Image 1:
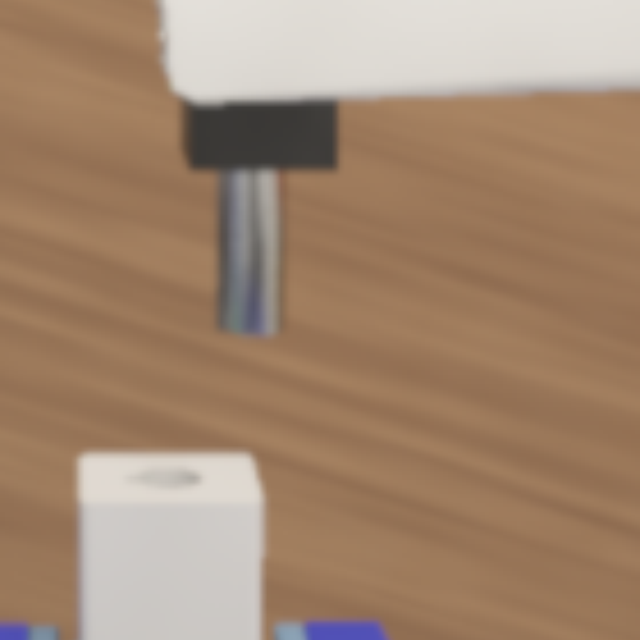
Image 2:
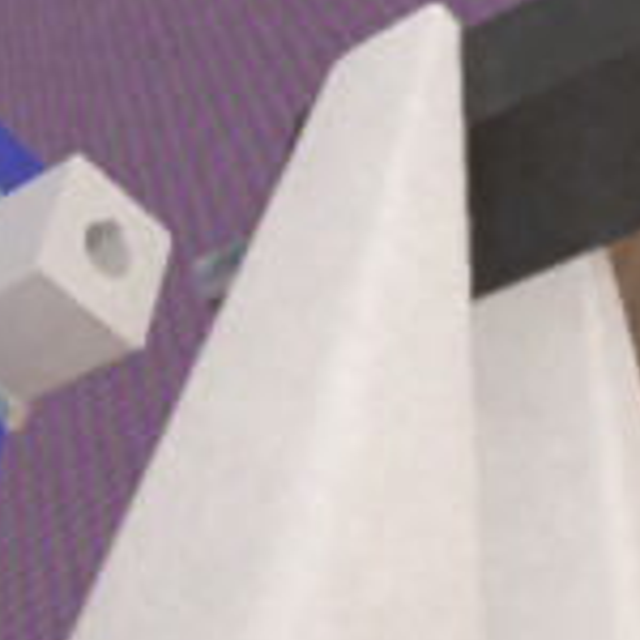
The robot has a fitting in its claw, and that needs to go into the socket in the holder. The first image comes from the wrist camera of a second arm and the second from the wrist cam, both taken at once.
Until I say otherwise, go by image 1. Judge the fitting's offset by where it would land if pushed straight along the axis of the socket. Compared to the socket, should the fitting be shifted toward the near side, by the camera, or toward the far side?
Toward the near side, 3.1 mm.
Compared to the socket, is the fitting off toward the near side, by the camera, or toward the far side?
Toward the far side, 3.1 mm.
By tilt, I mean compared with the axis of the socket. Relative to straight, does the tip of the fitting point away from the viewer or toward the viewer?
toward
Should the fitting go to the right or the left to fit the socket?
It should go to the left.
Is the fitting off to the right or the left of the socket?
It's off to the right.
